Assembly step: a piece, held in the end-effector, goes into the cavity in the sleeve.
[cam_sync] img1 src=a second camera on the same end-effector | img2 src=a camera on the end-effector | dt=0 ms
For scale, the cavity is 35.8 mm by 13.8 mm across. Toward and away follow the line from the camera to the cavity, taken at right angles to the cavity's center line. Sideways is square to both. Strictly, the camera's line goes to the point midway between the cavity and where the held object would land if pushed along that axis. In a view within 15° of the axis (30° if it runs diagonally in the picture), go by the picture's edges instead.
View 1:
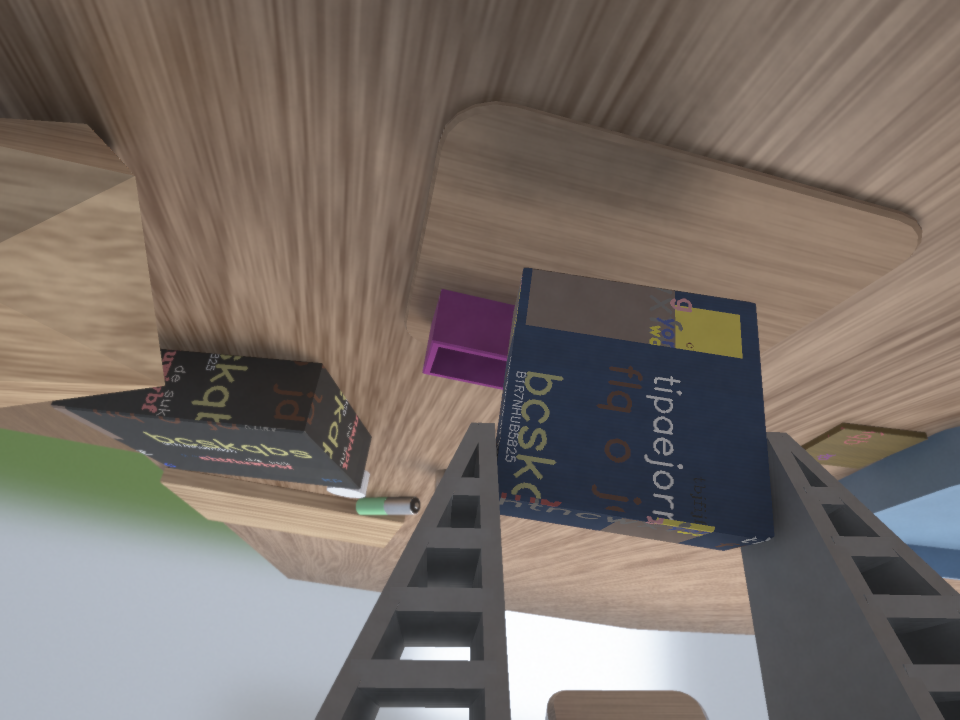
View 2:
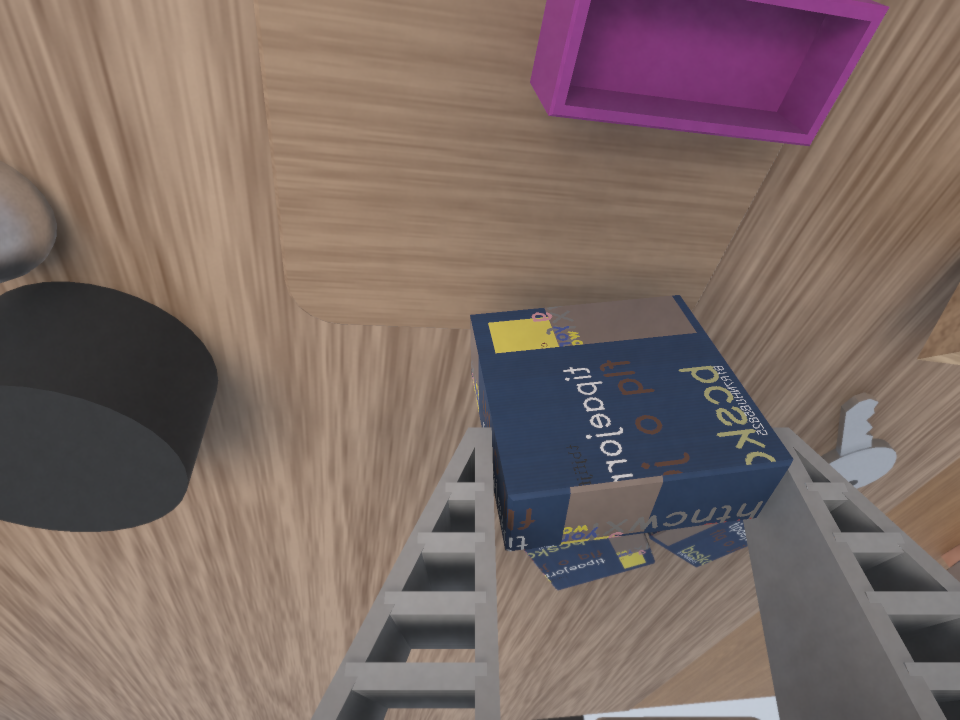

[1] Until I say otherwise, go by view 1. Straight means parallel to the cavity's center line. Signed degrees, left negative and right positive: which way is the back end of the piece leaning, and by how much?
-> -2°
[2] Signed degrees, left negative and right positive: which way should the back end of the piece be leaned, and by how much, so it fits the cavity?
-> +2°
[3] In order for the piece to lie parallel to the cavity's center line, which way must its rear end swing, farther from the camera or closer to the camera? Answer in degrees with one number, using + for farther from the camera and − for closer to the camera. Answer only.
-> -1
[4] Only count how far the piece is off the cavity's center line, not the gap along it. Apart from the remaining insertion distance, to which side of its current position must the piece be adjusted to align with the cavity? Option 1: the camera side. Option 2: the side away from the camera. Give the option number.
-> 2
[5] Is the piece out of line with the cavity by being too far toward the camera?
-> Yes
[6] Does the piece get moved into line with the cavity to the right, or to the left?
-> left
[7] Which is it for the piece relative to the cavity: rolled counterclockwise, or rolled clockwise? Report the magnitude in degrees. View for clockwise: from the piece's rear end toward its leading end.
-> Counterclockwise, 9°
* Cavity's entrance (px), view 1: [510, 376]
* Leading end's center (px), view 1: [626, 304]
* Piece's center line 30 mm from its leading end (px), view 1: [619, 491]
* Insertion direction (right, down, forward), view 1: [0.12, -0.89, 0.44]
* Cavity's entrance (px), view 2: [714, 64]
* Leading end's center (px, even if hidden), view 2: [571, 333]
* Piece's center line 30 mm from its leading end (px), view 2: [632, 479]
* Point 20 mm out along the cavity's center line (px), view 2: [799, 126]
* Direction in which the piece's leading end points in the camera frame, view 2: [-0.14, -0.68, 0.72]
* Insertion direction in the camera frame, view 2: [-0.11, -0.70, 0.70]
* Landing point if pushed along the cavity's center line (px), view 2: [566, 318]
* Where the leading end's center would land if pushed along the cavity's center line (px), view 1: [626, 285]
